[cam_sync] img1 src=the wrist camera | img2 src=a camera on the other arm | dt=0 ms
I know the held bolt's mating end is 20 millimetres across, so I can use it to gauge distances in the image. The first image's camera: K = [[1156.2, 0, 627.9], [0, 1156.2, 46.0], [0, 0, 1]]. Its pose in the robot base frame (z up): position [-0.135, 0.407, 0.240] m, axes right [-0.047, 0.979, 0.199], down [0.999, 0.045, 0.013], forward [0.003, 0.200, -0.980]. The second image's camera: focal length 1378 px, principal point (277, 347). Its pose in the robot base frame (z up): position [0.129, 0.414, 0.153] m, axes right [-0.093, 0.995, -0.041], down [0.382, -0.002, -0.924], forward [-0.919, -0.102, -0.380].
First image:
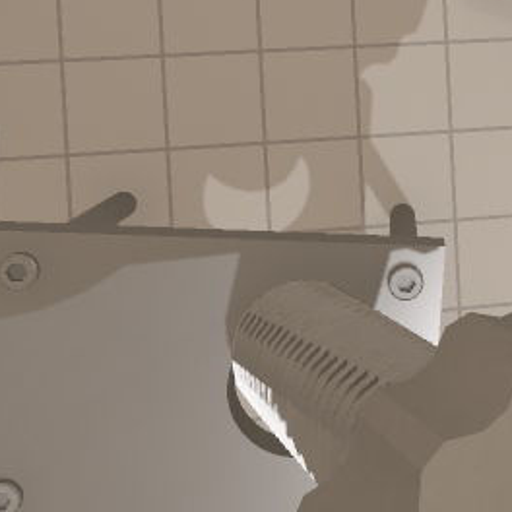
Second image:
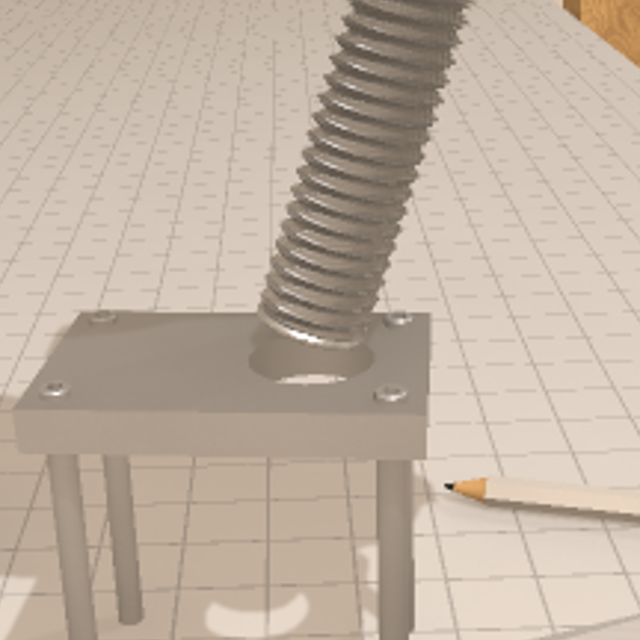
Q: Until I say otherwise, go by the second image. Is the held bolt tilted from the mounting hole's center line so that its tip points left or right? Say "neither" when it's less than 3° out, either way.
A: Left
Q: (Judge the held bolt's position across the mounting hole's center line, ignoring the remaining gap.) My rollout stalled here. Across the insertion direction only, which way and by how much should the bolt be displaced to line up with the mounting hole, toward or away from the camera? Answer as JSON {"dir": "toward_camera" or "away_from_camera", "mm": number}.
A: {"dir": "toward_camera", "mm": 6.9}
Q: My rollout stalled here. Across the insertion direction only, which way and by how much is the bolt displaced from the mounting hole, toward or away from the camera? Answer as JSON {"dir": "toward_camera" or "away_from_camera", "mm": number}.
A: {"dir": "away_from_camera", "mm": 6.9}
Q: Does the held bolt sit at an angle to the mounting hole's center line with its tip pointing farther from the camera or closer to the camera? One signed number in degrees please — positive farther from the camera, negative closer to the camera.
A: -1.1
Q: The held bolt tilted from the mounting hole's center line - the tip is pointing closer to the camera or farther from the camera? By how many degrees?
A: 1.1° closer
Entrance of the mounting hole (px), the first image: (302, 386)
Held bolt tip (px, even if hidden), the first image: (298, 345)
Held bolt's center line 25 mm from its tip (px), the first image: (346, 386)
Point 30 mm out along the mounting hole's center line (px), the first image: (283, 459)
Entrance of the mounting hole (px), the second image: (311, 358)
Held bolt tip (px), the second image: (310, 327)
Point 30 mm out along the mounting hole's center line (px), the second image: (305, 185)
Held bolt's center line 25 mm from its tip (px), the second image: (352, 190)
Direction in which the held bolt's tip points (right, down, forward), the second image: [-0.27, 0.90, 0.35]
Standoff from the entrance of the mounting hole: 2.9 mm
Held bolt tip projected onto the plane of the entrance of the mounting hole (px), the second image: (310, 342)
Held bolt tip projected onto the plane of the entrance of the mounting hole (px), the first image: (299, 339)
